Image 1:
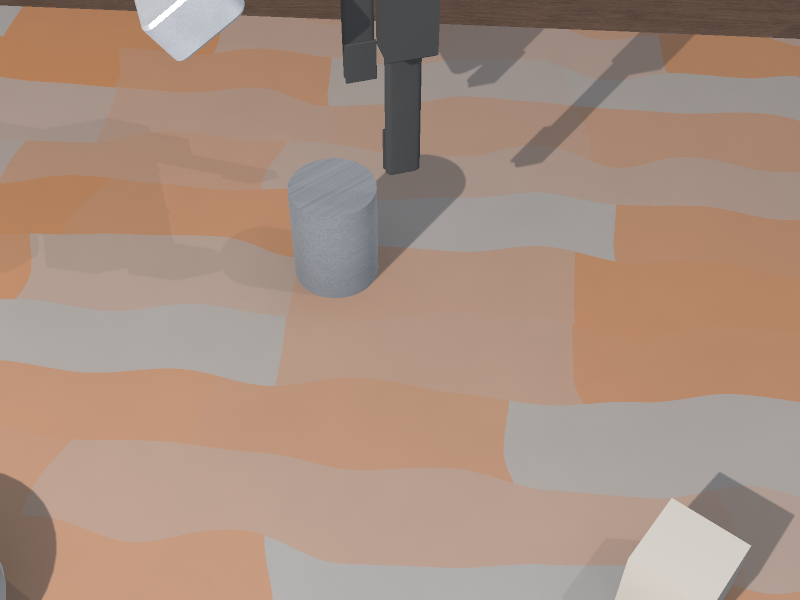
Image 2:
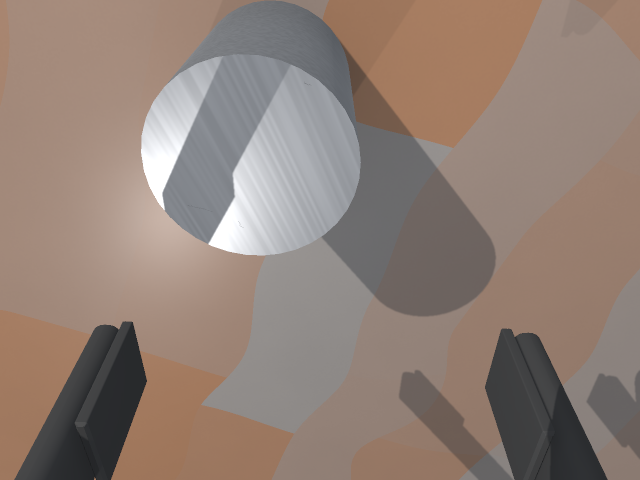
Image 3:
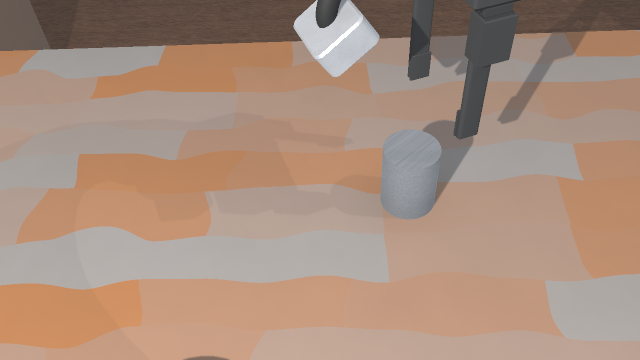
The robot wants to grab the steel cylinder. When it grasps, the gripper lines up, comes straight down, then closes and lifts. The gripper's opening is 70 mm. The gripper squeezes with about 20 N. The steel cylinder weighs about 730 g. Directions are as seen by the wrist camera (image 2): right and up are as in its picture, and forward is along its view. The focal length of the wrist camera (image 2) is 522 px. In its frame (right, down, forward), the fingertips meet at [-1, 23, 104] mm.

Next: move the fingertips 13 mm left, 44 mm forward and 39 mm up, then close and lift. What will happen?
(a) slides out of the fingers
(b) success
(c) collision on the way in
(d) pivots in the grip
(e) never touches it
a

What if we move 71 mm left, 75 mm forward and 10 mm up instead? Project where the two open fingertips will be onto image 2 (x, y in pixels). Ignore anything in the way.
[7, 274] and [211, 278]

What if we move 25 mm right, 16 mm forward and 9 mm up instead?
[272, 296] and [576, 301]

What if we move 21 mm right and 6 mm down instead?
[246, 380] and [597, 386]

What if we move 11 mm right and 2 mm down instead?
[197, 363] and [548, 370]

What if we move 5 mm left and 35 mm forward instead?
[167, 323] and [430, 328]
